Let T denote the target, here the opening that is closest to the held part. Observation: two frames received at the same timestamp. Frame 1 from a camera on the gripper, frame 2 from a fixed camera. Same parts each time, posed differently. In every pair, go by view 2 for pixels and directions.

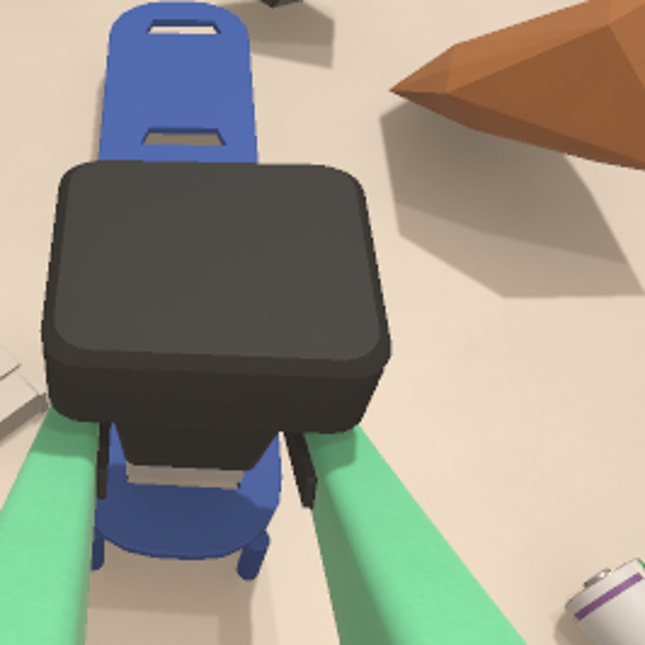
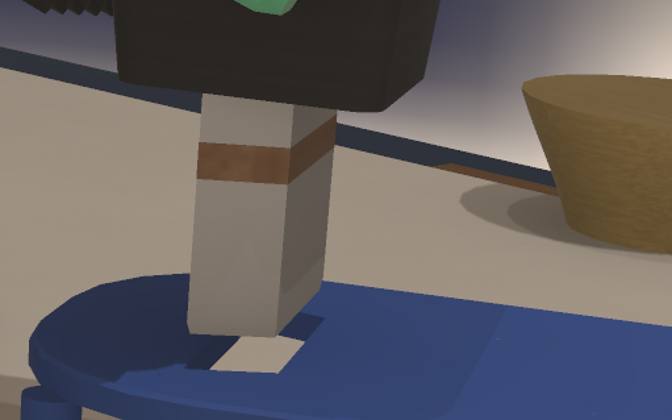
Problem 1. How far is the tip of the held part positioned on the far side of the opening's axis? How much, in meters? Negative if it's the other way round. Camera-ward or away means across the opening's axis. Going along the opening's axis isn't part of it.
0.000
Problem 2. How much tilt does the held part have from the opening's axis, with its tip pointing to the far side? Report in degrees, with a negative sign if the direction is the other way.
-0.3
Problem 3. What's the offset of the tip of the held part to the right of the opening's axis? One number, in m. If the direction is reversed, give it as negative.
0.000
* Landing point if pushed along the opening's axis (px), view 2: [258, 338]
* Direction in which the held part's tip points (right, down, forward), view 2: [-0.11, 0.96, 0.27]

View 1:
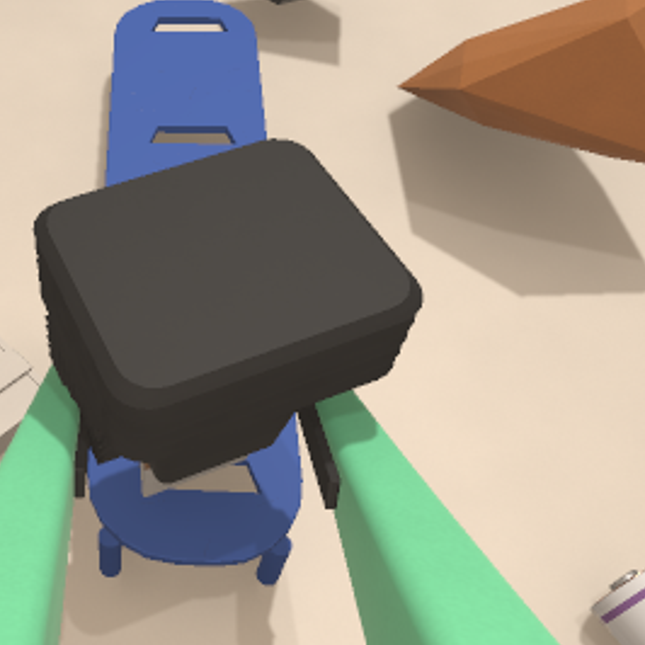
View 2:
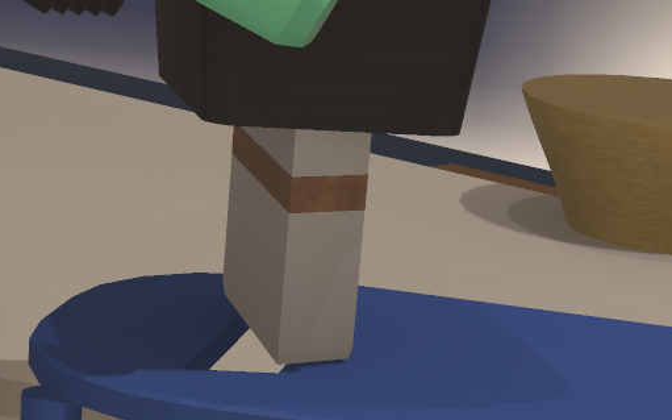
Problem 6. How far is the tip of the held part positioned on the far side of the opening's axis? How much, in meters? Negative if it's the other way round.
0.002
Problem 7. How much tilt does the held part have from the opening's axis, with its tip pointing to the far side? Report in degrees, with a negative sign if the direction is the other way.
0.0
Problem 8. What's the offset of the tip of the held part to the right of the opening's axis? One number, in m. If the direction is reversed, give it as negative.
0.002
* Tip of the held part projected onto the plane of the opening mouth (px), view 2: [286, 333]
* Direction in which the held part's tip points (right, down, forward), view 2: [-0.11, 0.96, 0.27]
